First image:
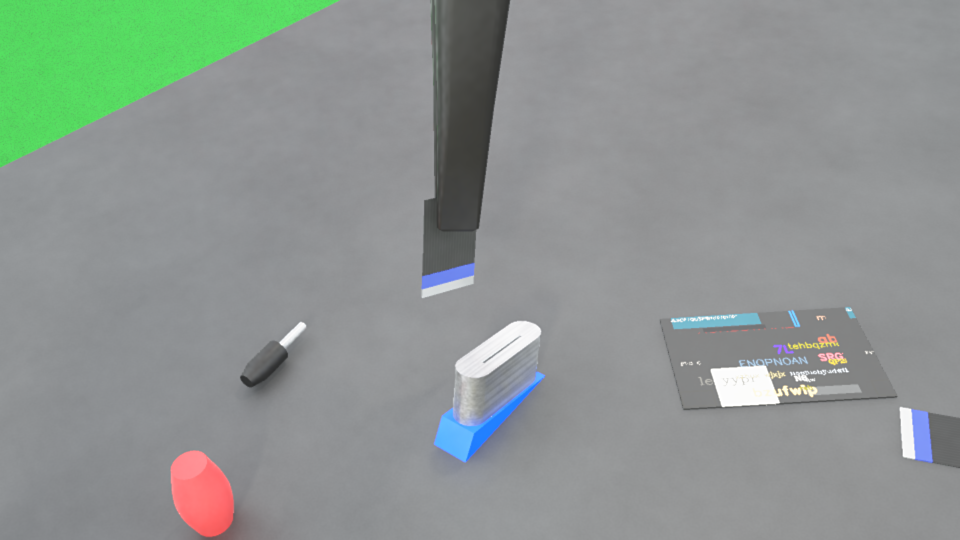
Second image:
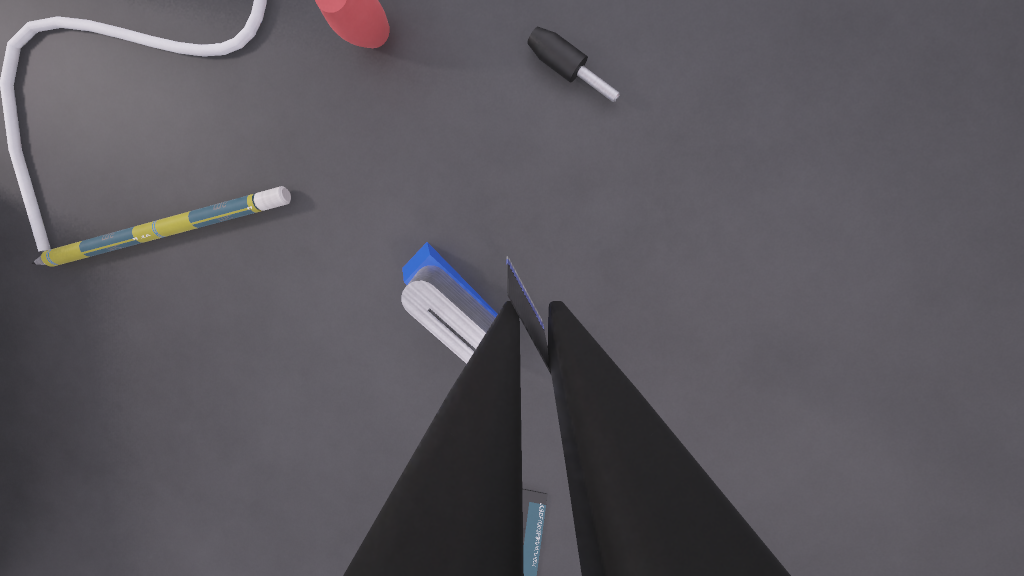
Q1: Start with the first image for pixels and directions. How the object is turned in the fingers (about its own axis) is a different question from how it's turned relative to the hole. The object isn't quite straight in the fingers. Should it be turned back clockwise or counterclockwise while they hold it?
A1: It should be turned back clockwise, 27.3 degrees.
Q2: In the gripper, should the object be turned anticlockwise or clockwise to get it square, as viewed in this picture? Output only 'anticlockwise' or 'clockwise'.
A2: clockwise
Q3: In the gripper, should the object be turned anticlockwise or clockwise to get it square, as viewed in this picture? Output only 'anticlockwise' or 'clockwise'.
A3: clockwise
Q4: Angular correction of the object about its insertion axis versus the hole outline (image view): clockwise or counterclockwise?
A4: counterclockwise
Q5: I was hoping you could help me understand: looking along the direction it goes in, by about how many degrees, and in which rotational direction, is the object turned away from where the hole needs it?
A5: 18.4° clockwise
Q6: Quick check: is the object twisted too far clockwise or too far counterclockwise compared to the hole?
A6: clockwise
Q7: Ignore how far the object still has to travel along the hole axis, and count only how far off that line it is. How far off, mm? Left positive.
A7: 24 mm
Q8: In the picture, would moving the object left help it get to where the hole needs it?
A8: No
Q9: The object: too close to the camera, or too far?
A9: Too far
